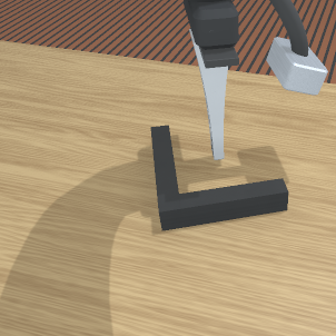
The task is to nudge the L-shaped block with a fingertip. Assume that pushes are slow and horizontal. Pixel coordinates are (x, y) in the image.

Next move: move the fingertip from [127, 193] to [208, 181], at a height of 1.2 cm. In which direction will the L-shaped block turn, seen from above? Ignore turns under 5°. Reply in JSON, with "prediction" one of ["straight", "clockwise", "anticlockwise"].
{"prediction": "straight"}
